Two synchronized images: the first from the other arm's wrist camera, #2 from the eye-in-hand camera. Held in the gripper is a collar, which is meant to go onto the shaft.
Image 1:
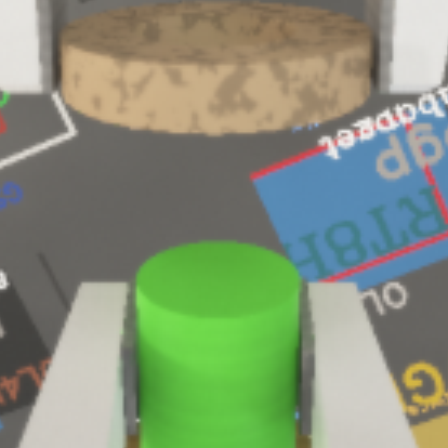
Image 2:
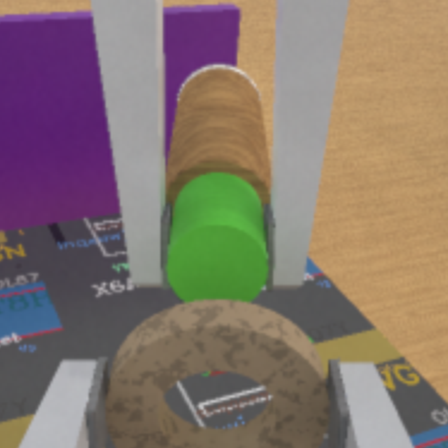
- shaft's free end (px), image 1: [218, 277]
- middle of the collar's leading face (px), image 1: [216, 89]
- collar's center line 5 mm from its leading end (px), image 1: [216, 56]
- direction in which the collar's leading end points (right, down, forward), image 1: [0.01, 0.96, 0.28]
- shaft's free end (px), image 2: [217, 269]
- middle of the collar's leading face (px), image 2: [217, 386]
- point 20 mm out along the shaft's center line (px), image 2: [216, 317]
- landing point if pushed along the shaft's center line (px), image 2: [218, 323]
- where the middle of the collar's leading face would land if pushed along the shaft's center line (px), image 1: [216, 232]

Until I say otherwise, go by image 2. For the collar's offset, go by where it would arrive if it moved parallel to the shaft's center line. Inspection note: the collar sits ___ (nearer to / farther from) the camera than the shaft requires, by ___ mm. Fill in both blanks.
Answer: Farther from, 15.2 mm

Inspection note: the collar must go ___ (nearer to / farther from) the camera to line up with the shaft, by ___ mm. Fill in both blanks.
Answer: Nearer to, 15.2 mm

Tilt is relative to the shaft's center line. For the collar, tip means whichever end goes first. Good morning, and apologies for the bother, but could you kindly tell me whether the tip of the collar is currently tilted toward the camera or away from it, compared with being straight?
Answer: Toward

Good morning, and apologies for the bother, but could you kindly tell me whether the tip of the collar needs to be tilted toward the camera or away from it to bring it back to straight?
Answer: Away

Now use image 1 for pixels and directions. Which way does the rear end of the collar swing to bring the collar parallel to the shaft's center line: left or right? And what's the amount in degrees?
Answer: 0°

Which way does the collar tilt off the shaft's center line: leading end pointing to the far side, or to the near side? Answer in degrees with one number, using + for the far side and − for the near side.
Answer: -2

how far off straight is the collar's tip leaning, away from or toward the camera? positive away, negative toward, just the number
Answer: -2°
